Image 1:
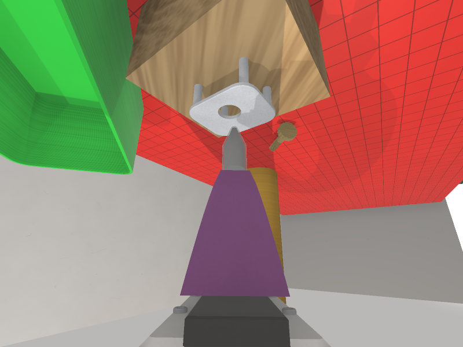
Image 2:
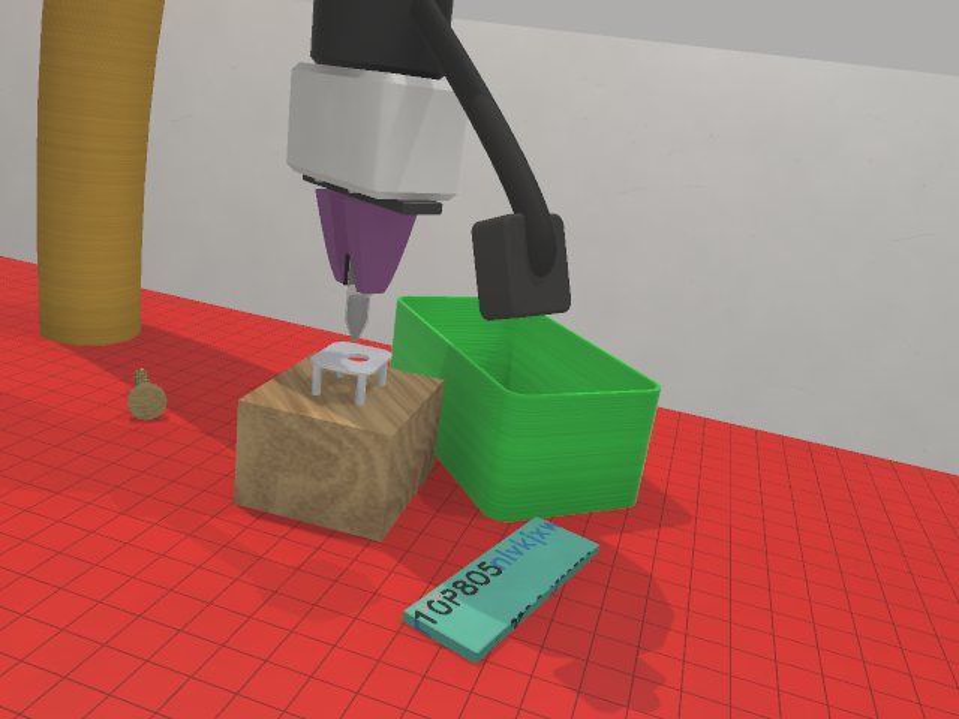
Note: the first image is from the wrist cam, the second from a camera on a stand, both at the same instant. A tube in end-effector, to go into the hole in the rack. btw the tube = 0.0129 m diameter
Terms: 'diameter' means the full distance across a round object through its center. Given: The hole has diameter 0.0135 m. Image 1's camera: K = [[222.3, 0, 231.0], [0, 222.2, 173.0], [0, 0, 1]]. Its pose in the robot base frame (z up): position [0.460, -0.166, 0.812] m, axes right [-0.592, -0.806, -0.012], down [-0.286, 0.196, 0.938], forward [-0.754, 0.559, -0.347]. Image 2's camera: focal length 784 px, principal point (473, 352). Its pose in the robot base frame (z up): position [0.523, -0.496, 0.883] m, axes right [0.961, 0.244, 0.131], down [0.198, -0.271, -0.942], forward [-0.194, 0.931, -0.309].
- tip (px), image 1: (234, 127)
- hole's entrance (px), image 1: (229, 112)
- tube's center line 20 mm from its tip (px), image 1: (234, 159)
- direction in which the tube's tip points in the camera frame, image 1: [0.00, -0.93, 0.37]
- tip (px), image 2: (354, 340)
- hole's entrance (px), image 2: (357, 357)
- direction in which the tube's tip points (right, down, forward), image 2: [-0.13, 0.93, 0.33]
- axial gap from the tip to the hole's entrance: 10.1 mm
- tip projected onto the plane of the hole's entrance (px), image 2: (353, 357)
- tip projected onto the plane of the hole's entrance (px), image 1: (234, 112)

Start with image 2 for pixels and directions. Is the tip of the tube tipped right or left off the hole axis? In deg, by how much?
0.0°

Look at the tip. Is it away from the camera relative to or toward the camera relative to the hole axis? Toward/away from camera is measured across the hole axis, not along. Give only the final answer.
toward

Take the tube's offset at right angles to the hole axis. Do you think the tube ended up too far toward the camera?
Yes
